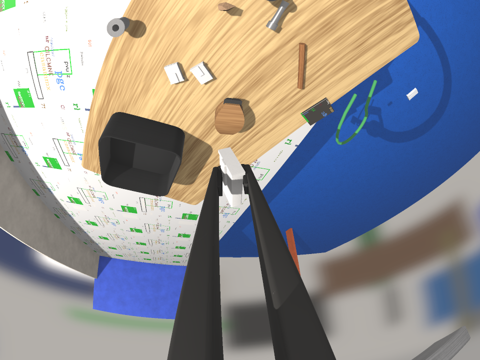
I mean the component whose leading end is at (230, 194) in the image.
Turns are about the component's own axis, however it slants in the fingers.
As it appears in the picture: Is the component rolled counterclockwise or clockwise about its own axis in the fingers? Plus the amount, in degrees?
counterclockwise, 18°
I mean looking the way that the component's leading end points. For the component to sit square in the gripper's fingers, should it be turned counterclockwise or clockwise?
clockwise
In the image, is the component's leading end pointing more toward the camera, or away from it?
away
